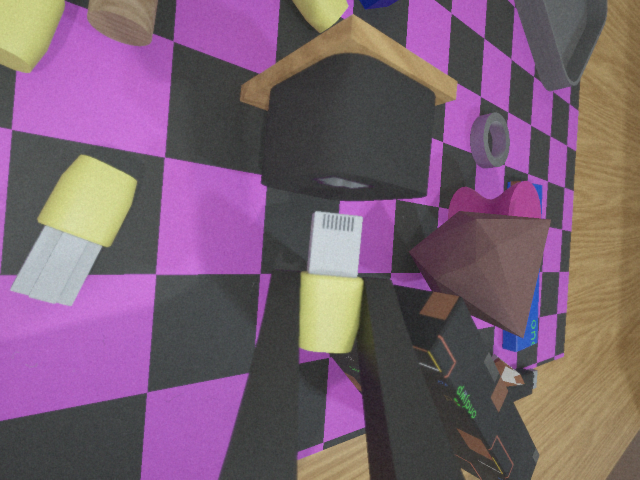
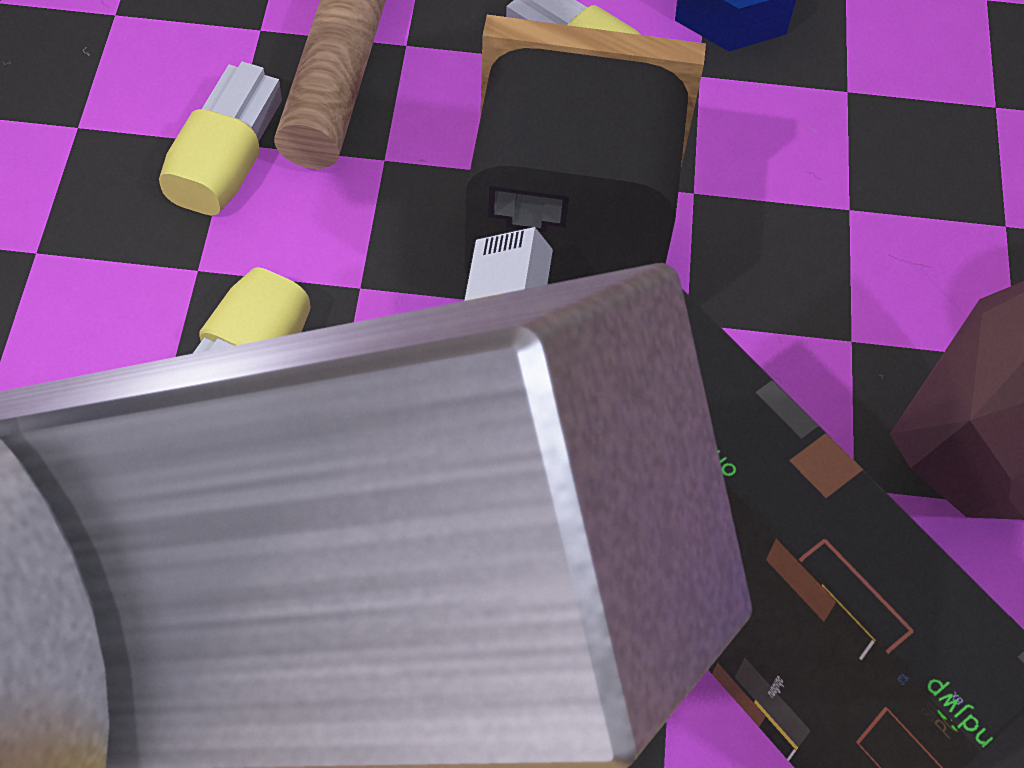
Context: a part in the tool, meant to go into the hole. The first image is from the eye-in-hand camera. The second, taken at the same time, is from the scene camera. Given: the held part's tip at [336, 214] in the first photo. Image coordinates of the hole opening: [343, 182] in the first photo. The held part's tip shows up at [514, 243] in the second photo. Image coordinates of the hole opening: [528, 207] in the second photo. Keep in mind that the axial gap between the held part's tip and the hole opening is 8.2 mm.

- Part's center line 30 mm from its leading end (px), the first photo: [325, 335]
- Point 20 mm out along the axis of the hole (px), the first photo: [335, 262]
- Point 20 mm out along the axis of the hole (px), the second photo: [511, 300]
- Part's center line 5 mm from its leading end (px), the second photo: [510, 267]
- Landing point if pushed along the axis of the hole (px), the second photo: [521, 205]
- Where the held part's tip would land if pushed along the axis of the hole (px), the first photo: [340, 181]
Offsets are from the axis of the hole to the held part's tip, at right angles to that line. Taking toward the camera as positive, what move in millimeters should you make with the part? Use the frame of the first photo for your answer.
-1 mm
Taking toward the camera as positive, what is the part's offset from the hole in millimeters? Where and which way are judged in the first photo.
1 mm
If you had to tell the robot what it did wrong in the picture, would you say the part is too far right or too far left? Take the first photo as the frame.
I'd say it's too far left.
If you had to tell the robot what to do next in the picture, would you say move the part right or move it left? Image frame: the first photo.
I'd say move it right.
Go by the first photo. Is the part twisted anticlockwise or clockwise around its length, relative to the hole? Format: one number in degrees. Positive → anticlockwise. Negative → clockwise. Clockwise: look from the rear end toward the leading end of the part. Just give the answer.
31
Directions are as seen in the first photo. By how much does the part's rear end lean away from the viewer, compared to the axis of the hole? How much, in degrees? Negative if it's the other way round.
0
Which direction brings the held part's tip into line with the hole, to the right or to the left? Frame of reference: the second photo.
Right
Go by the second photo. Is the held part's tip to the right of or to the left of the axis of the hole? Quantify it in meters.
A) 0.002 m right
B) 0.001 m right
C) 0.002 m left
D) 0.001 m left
D
